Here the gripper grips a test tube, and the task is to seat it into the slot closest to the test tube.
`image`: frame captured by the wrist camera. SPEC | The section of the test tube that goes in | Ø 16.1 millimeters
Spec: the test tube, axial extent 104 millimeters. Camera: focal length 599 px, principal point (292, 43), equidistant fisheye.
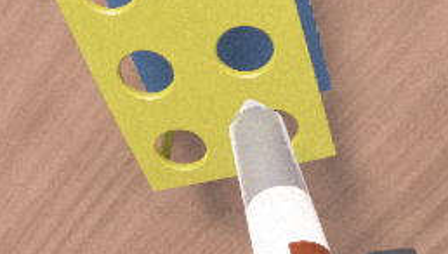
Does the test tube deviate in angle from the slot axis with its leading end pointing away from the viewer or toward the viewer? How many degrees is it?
7.4 degrees away
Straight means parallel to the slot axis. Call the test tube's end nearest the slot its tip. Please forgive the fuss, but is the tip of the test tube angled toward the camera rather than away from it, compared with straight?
No
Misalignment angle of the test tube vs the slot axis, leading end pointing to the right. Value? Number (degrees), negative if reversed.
-8.2
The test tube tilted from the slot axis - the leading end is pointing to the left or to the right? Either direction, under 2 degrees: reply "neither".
Left
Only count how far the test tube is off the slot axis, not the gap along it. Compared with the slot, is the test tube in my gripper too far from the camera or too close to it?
It's too far from the camera.
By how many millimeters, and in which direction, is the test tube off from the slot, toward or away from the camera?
4 mm away from the camera
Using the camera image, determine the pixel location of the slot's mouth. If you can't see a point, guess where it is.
(245, 52)
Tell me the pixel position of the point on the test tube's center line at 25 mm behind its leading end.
(262, 150)
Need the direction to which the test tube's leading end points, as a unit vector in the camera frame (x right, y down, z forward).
[-0.20, -0.41, 0.89]
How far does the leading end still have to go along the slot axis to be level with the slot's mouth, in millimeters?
24 mm
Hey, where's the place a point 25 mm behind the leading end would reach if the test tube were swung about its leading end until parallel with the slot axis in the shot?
(249, 159)
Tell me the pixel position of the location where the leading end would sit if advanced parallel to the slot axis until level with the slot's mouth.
(251, 61)
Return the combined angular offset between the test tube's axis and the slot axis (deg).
11.0
